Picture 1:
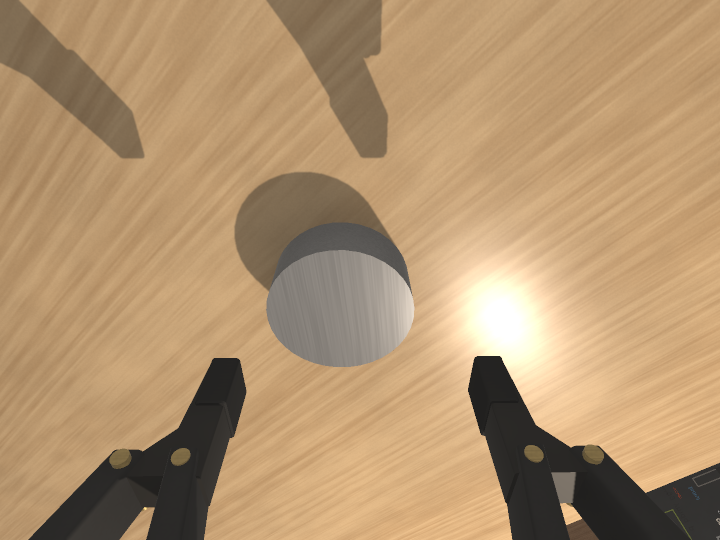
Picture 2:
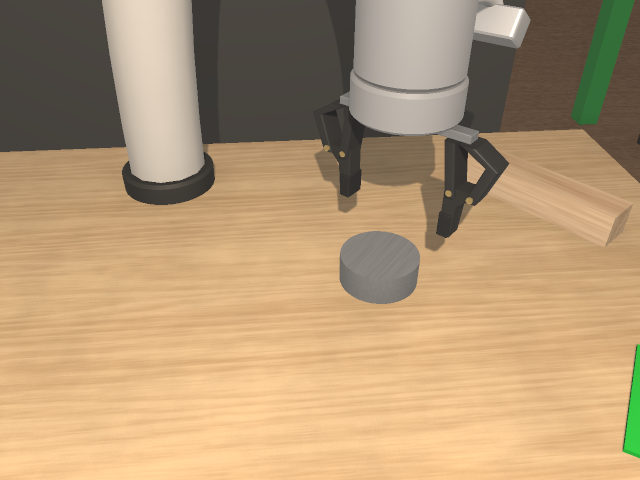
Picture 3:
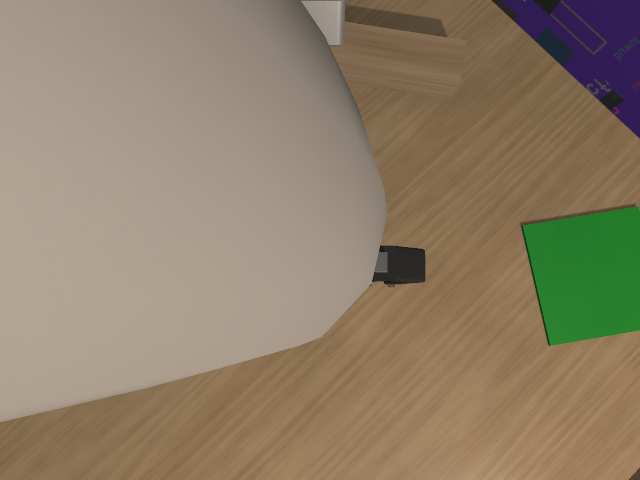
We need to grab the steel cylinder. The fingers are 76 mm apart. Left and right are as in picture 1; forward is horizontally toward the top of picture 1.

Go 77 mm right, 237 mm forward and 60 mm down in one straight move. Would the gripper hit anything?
Yes.
